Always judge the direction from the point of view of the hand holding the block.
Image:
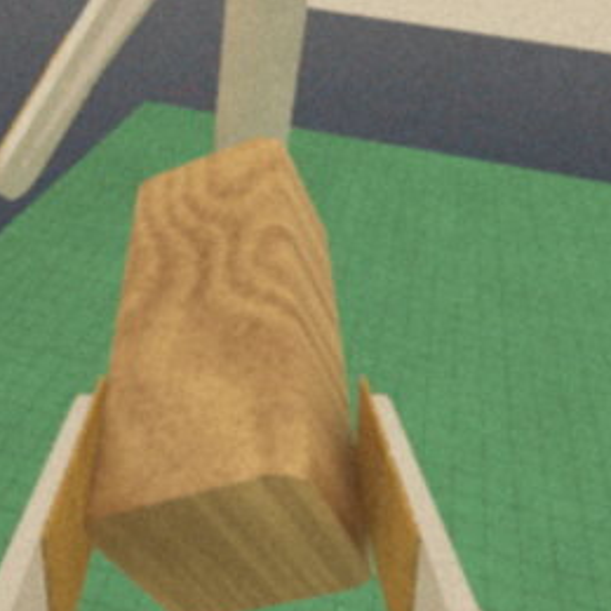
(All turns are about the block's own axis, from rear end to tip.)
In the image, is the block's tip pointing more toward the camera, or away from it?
Away
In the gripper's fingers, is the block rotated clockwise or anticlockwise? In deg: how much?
Anticlockwise, 24 deg
